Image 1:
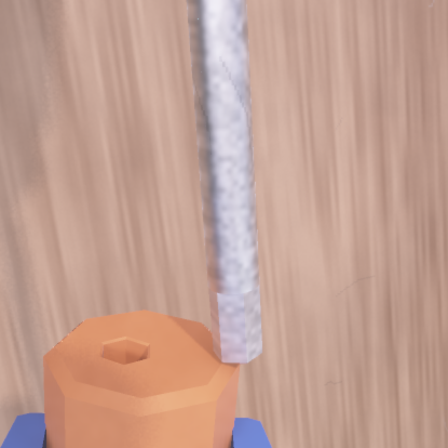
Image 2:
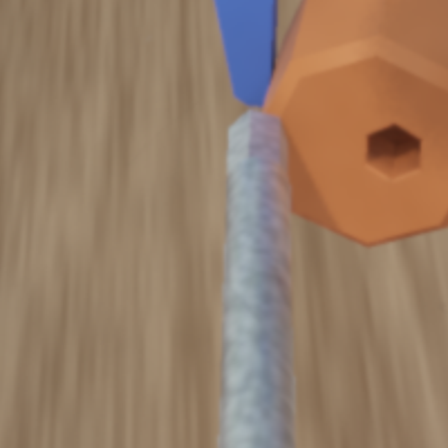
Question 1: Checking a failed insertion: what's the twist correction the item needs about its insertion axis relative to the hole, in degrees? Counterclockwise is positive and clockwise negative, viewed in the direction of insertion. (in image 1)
-16°
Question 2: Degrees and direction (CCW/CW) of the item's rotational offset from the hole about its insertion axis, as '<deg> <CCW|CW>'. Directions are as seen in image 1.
16 CCW
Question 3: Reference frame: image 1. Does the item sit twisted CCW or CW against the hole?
It sits twisted 16° CCW.
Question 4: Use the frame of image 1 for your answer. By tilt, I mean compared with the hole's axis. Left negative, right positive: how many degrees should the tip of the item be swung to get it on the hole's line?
-8°
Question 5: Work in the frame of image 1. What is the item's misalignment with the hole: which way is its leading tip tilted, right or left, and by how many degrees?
Right, 8 degrees
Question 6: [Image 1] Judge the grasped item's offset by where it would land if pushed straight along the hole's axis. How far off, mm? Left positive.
-14.5 mm
